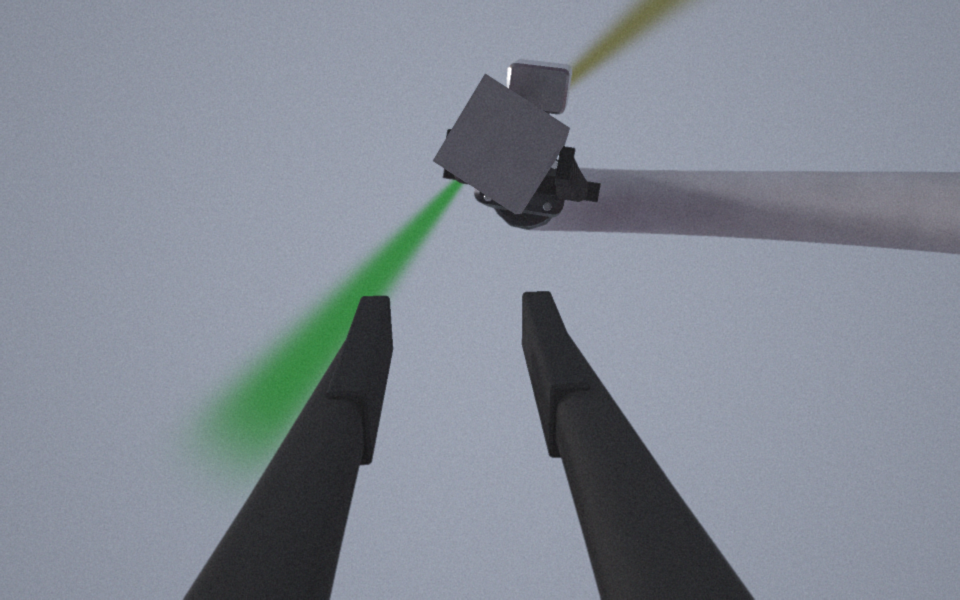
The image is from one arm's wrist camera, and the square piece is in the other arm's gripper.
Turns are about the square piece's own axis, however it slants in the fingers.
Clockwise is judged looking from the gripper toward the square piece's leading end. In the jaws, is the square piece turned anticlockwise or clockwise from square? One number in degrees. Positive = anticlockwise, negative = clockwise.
23
